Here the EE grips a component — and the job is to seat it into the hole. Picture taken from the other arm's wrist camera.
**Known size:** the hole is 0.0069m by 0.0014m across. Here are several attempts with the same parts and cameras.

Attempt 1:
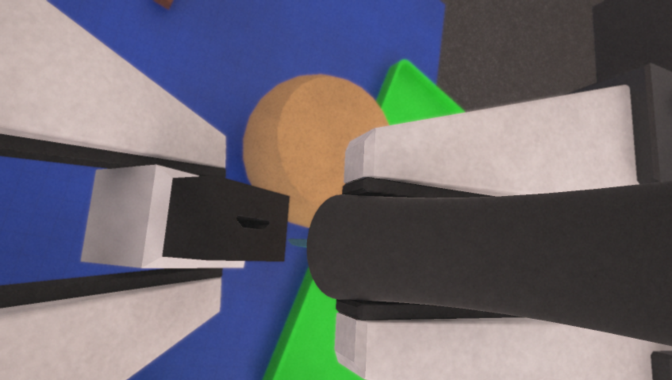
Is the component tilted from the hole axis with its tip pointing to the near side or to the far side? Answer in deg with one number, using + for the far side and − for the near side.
10
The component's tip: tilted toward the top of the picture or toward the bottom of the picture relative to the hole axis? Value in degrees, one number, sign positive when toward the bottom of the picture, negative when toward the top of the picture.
0
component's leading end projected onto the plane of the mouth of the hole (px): [253, 241]

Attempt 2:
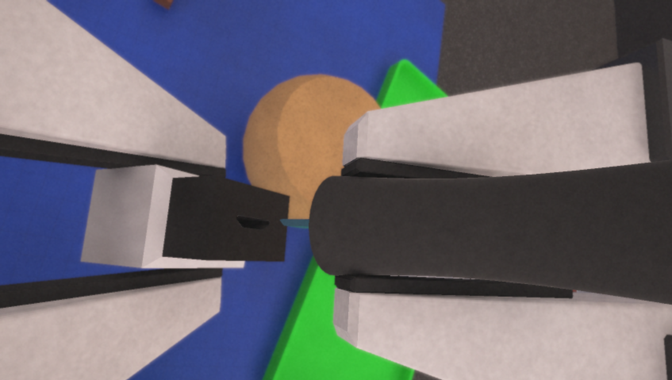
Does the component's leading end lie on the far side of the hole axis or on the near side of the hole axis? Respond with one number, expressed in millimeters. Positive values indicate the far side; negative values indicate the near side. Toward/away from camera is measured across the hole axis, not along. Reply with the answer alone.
0
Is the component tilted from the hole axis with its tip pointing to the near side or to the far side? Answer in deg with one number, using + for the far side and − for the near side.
0
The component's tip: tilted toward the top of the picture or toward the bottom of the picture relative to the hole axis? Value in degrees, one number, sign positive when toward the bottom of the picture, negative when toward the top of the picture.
0
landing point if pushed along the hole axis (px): [254, 223]

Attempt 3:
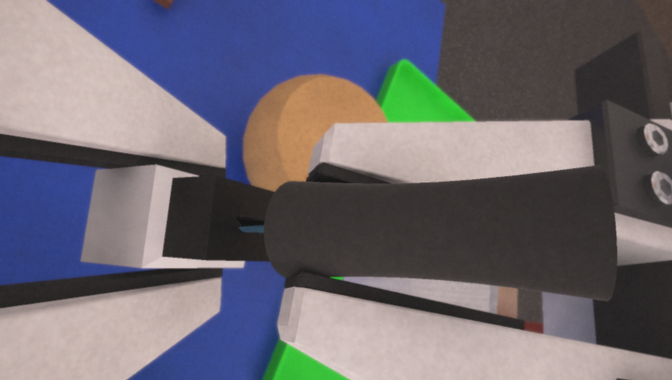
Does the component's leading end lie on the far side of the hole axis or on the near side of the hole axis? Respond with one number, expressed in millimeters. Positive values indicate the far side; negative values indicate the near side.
-2
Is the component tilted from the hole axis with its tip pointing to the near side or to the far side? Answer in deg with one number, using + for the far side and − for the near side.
-3
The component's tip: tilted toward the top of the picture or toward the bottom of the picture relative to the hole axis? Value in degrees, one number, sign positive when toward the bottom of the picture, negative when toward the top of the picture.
1
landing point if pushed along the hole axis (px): [245, 228]
